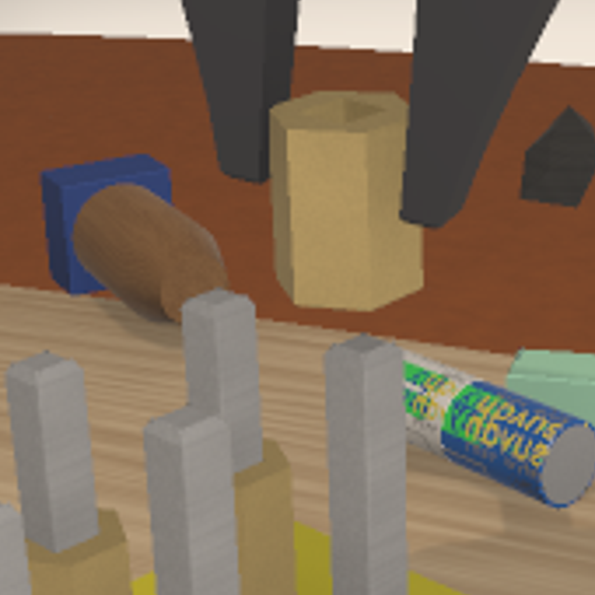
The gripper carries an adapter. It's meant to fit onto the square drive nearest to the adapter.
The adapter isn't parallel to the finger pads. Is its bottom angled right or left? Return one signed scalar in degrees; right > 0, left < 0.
7
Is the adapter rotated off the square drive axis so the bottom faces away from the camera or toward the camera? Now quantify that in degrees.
Away, 3 deg
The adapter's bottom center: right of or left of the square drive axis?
Left
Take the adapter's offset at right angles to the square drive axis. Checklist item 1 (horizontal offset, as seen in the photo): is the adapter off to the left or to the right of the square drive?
Left
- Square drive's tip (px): (363, 343)
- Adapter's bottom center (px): (348, 284)
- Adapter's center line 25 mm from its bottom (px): (343, 131)
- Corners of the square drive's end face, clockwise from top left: (329, 344), (362, 330), (398, 342), (364, 356)
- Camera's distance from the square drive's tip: 27.9 cm
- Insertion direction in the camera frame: [0.07, 0.89, 0.45]
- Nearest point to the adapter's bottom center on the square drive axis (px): (361, 281)
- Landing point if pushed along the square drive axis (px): (350, 345)
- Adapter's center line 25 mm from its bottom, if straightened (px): (342, 129)
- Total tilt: 3 deg
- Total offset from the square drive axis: 2 mm
